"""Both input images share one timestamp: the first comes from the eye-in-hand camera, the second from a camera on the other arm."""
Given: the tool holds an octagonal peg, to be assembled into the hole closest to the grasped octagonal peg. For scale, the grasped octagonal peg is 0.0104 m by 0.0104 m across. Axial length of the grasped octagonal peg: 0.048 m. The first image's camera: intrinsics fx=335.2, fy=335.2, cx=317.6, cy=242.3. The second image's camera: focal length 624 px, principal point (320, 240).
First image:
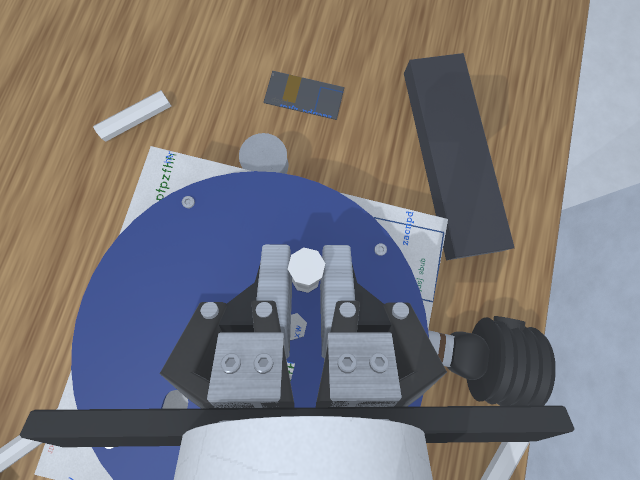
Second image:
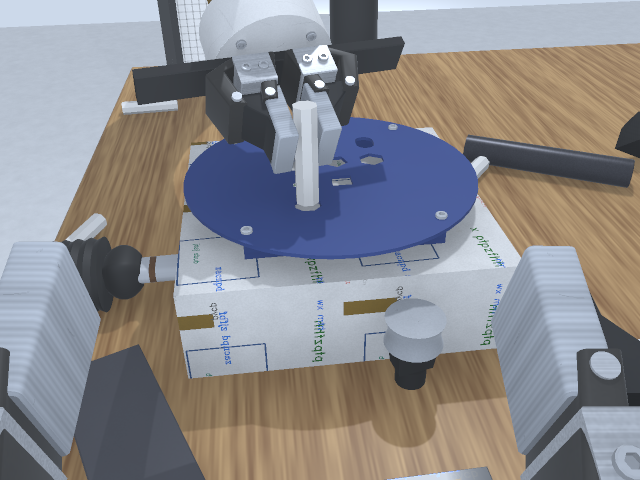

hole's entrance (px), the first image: (305, 278)
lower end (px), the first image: (306, 276)
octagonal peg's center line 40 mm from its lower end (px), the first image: (306, 268)
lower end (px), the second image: (307, 200)
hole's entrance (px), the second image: (307, 204)
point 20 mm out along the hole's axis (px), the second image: (306, 166)
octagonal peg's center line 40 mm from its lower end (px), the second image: (305, 121)
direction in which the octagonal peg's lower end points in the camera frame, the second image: [0.02, 0.83, 0.55]
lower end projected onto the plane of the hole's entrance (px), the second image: (307, 204)
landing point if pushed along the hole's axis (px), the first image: (306, 277)
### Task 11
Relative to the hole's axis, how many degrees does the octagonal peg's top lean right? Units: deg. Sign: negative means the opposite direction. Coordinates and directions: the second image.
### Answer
0
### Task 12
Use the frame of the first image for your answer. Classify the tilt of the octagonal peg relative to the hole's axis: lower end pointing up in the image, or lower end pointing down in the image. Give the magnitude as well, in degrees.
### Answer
0°
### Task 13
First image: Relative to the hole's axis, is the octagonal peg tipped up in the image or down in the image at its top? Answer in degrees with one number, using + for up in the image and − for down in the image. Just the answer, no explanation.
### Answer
0
